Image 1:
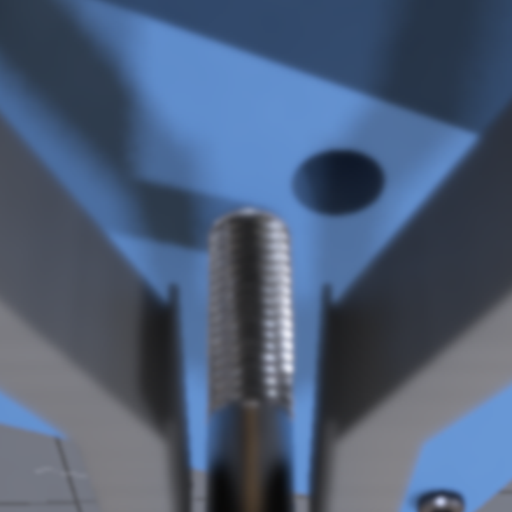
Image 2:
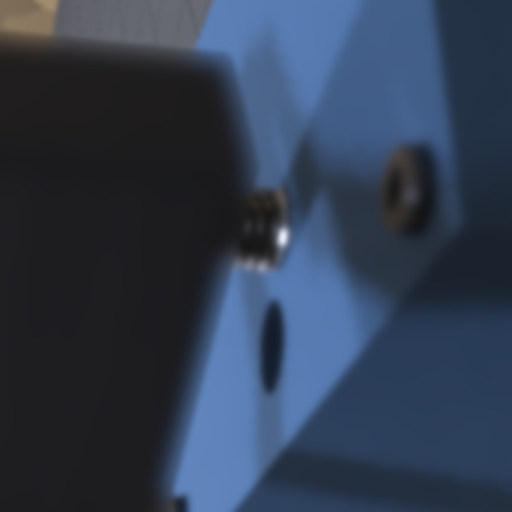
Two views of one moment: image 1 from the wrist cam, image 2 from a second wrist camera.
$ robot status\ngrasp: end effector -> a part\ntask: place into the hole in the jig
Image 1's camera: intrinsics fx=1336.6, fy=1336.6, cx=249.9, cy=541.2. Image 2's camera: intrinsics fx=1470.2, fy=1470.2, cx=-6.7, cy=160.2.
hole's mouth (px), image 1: (338,183)
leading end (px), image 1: (250,234)
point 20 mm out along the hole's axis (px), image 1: (345,356)
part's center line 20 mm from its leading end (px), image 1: (250,403)
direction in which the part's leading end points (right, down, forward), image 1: [0.00, -0.87, 0.48]
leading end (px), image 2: (278,230)
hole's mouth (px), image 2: (271,346)
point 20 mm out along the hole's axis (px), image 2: (54,327)
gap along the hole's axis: 0 mm
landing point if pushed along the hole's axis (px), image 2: (280,230)
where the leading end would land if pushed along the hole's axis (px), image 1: (250,232)
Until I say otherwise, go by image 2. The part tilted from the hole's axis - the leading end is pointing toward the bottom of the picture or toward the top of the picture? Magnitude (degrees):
0.1° up
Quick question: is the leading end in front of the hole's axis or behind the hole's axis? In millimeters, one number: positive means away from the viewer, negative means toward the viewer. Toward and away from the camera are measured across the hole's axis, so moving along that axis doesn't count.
0
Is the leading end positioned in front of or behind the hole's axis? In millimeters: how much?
0 mm
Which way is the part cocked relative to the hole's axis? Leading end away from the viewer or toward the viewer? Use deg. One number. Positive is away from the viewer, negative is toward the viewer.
0.0
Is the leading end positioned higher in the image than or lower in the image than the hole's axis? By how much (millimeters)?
11 mm higher
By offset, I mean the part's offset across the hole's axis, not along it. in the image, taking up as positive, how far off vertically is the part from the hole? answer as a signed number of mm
+11 mm
